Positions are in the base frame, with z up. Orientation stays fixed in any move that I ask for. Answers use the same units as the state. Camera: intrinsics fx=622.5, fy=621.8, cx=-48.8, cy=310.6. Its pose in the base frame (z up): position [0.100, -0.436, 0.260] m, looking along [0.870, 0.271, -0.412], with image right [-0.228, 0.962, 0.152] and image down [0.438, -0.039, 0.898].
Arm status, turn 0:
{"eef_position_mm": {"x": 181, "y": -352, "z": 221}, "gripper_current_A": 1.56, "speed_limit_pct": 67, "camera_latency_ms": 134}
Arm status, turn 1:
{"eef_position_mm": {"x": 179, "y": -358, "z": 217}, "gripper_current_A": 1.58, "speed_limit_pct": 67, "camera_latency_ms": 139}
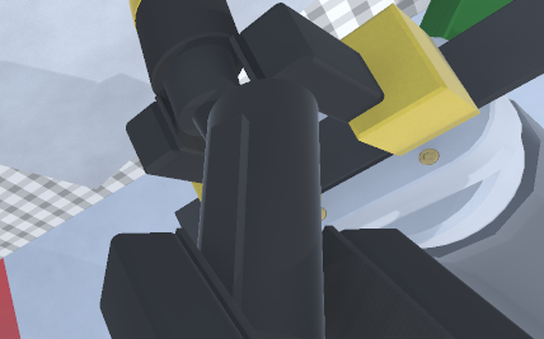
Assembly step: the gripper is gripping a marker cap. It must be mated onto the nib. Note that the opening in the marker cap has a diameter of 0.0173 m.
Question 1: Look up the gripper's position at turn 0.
{"x": 181, "y": -352, "z": 221}
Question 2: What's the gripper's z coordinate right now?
217 mm
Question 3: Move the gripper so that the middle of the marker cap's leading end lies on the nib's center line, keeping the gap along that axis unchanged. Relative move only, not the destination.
{"x": 14, "y": 2, "z": 1}
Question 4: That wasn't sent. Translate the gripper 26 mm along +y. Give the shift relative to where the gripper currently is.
{"x": 0, "y": 26, "z": 0}
